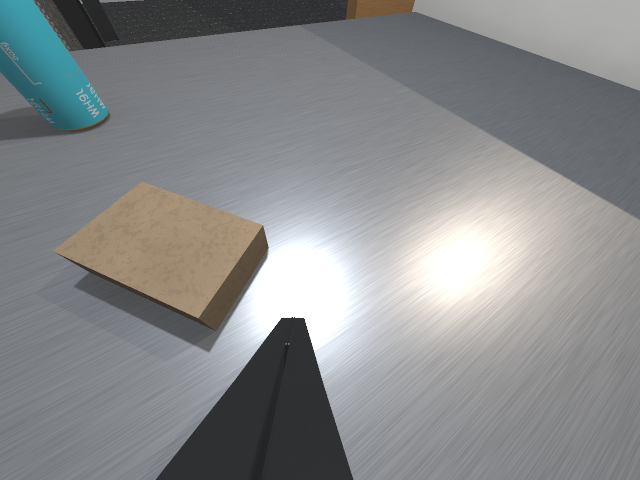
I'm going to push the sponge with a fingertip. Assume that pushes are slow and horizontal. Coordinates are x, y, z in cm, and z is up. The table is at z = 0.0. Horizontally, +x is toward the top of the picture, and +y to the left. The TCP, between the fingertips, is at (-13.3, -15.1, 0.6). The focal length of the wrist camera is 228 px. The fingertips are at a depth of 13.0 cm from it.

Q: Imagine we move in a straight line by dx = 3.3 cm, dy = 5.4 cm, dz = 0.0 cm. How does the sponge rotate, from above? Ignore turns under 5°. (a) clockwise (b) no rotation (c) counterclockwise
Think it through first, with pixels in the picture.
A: The push goes from (292, 331) to (211, 277).
In the picture, it goes mostly left.
The center of mass is at (175, 249). Projected to the push's height, it's at (180, 255).
The push's line passes through the center of mass.
Pushing left, through the center of mass, slides it with almost no turn.
Answer: b

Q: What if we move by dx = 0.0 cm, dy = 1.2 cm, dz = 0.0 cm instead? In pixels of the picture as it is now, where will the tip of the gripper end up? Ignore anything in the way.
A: (271, 331)
